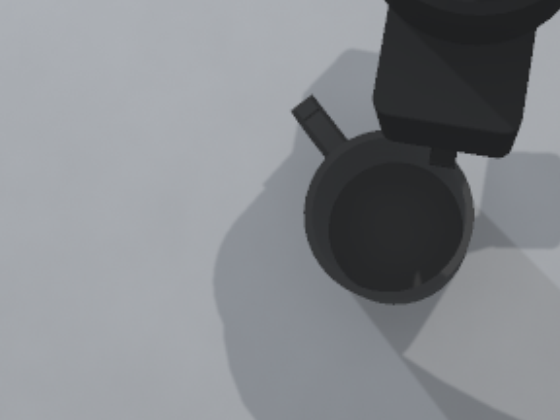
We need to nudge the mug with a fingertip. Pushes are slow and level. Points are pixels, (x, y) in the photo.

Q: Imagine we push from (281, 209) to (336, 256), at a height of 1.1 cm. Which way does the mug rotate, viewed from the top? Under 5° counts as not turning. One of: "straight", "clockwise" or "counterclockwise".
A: counterclockwise
